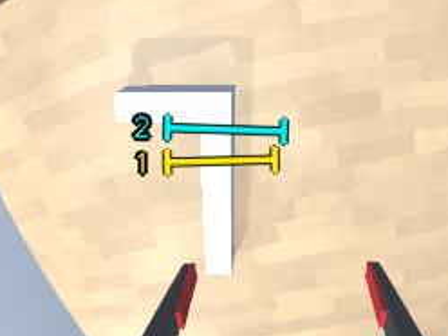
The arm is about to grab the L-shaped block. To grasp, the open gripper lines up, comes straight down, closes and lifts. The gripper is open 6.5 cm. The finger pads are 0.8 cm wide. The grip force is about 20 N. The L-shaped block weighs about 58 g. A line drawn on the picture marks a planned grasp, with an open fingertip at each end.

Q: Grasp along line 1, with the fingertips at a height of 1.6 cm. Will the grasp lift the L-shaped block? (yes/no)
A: yes
